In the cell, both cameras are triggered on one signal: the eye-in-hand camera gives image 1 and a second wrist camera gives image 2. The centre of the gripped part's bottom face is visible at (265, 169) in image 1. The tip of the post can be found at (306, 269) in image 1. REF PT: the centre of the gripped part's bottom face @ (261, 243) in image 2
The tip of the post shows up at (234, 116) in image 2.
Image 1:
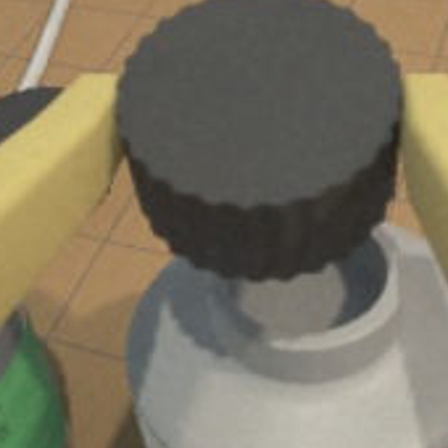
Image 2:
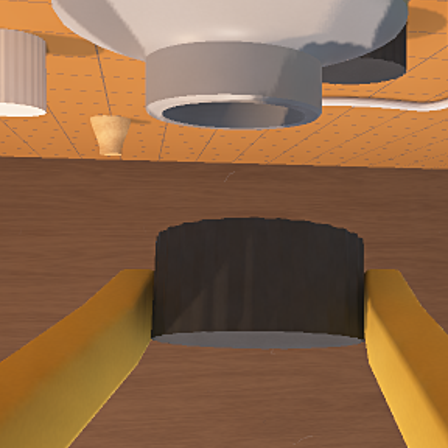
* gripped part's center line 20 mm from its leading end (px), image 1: (258, 86)
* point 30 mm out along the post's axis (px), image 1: (301, 141)
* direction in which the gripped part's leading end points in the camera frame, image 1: [-0.01, 0.69, 0.73]
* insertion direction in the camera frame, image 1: [0.00, 0.82, 0.57]
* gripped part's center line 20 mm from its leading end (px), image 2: (259, 341)
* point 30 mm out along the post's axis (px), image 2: (235, 260)
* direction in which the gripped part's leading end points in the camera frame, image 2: [0.01, -0.98, 0.20]
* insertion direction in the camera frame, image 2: [0.00, -1.00, -0.01]
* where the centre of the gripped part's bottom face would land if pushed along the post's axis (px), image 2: (261, 114)
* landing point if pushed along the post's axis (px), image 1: (273, 279)

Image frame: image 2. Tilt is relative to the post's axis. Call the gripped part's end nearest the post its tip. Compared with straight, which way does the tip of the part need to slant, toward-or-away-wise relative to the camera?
Toward the camera

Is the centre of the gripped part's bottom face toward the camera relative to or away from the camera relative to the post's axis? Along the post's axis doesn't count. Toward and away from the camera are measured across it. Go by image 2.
toward

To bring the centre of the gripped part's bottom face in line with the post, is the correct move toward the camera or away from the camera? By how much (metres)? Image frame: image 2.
away, 0.0032 m

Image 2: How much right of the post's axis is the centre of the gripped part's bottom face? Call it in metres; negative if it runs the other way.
+0.0054

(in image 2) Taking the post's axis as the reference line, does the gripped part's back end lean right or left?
left

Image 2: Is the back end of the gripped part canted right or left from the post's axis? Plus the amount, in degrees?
left, 2°

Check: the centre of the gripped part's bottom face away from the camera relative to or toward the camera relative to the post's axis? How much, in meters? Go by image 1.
toward, 0.0022 m
